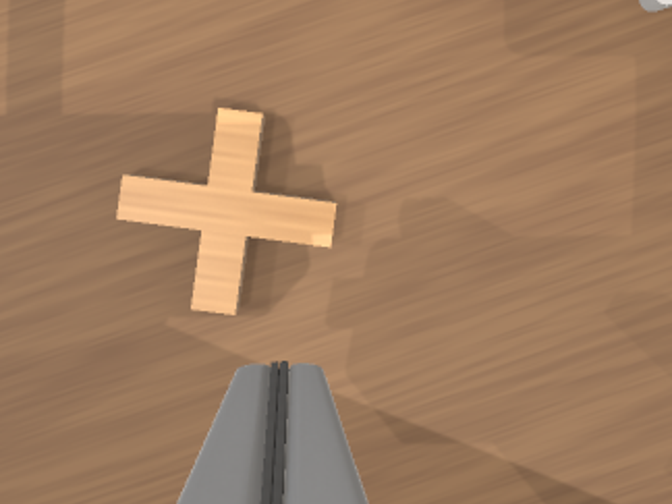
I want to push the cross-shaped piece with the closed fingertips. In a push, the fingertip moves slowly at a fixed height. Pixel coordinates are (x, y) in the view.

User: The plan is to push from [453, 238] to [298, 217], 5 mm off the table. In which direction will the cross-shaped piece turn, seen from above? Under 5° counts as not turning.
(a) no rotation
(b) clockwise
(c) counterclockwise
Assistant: a
